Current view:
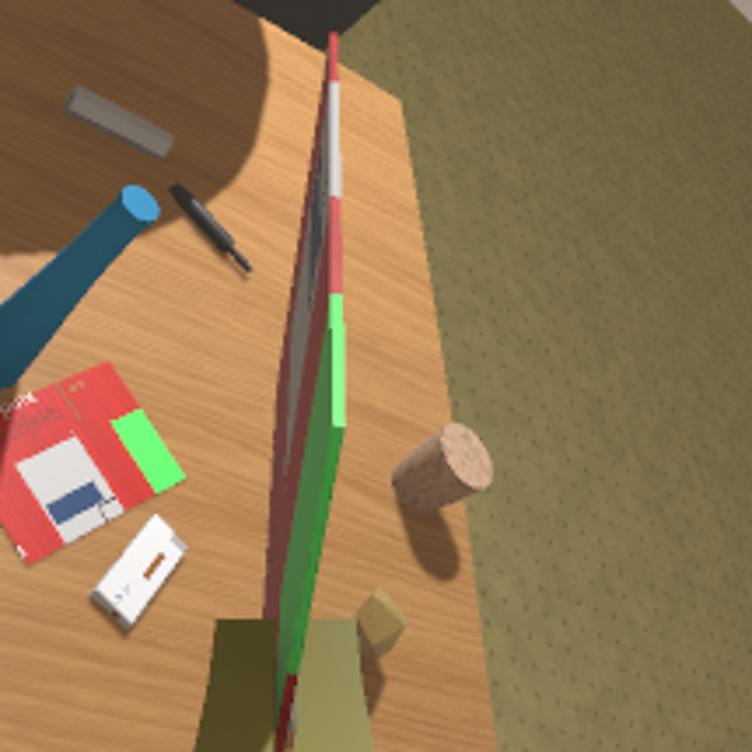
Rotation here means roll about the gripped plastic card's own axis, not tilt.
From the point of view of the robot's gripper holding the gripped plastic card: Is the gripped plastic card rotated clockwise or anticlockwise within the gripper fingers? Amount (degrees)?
clockwise, 7.5°
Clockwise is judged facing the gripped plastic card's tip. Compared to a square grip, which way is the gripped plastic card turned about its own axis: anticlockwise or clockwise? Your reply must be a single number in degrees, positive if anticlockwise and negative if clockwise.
7.5
